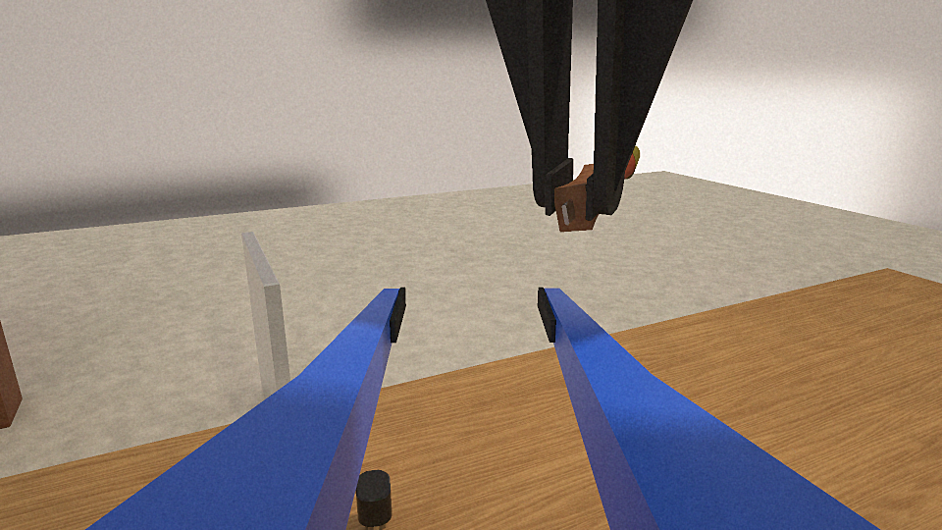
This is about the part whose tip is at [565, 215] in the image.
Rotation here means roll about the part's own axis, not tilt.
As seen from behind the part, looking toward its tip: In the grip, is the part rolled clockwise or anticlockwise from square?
clockwise
